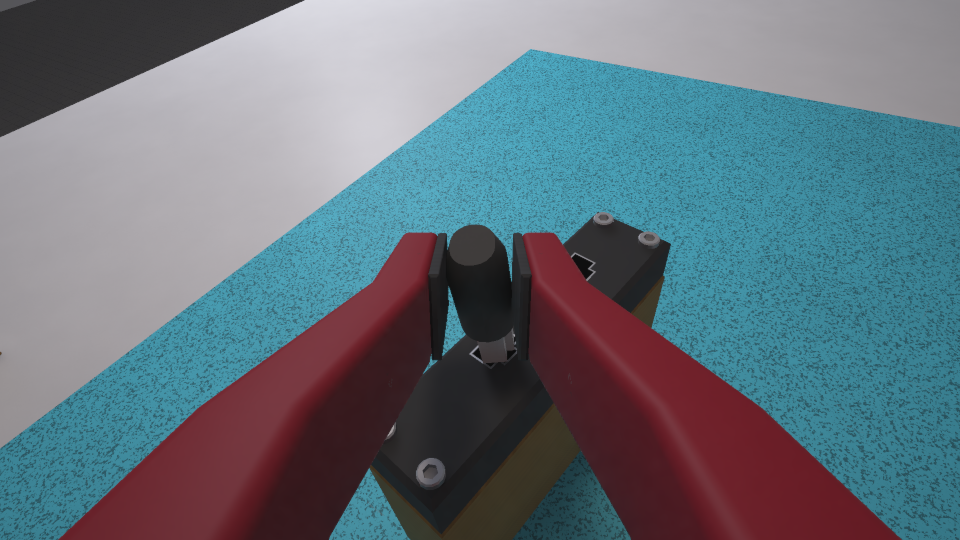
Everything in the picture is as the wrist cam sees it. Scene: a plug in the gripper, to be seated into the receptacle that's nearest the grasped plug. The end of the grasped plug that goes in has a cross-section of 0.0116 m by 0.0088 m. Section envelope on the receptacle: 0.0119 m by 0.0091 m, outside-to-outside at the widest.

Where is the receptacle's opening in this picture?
(495, 346)
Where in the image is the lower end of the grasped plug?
(494, 344)
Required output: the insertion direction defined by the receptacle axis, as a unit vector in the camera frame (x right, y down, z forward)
[0.08, 0.70, 0.71]
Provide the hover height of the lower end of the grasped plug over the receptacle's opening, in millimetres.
1.0 mm
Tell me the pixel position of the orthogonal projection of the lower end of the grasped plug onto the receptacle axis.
(495, 344)
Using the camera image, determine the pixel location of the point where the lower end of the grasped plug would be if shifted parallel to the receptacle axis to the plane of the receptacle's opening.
(494, 346)
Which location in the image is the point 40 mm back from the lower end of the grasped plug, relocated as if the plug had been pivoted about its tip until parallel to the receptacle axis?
(483, 236)
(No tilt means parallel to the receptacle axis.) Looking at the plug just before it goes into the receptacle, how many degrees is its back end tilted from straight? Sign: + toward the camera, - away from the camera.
+7°
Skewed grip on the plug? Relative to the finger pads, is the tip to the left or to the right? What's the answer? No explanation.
Right
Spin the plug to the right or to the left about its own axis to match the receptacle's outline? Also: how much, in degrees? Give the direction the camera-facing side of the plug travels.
Left, 42 degrees
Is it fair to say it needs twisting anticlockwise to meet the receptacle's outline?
No
